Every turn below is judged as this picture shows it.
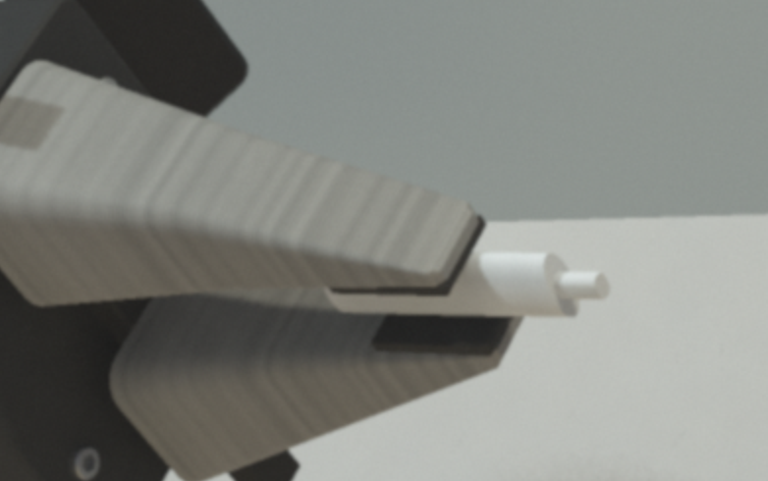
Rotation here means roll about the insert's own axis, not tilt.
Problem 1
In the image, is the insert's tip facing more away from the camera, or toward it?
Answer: toward
